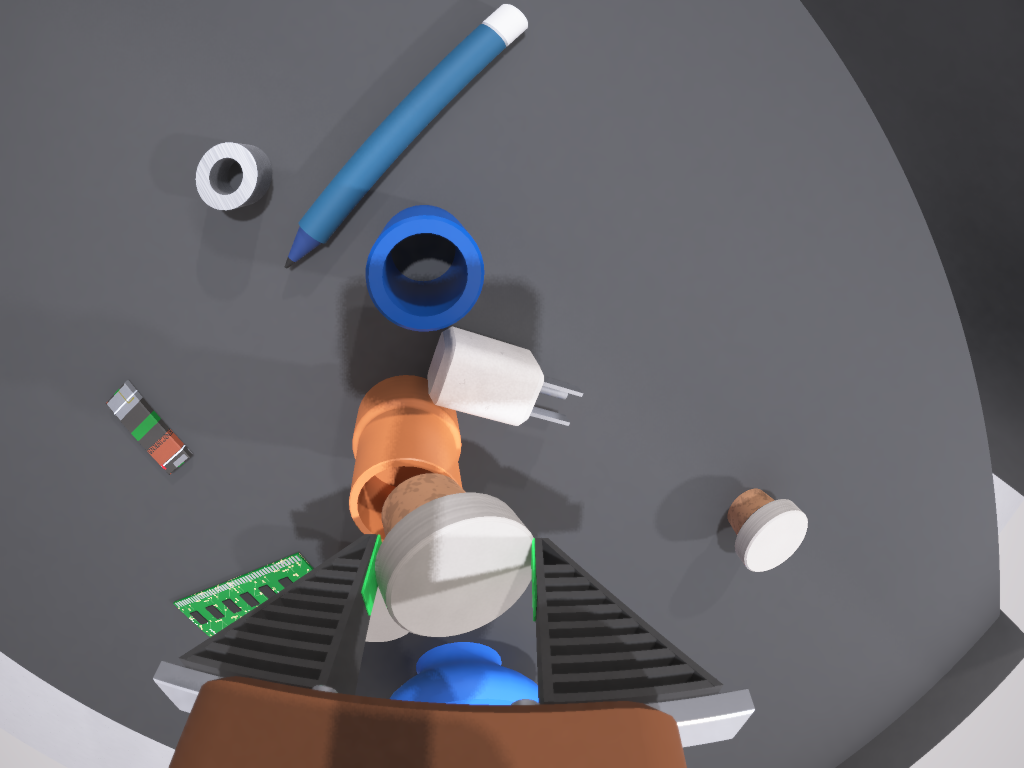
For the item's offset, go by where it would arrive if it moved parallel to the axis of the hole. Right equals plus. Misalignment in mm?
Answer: 5.1 mm
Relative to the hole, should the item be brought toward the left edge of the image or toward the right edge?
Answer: It should be brought toward the left edge.
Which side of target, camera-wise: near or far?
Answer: Near.
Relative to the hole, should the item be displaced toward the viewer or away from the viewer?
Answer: Away from the viewer
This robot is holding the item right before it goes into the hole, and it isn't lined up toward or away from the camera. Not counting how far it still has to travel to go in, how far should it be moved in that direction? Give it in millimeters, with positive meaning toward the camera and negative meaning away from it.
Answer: -2.1 mm
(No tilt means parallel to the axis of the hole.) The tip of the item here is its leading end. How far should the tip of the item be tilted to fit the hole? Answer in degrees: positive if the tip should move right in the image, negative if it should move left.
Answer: +17°
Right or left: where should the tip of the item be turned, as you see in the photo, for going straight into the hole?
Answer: right
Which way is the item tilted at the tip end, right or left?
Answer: Left
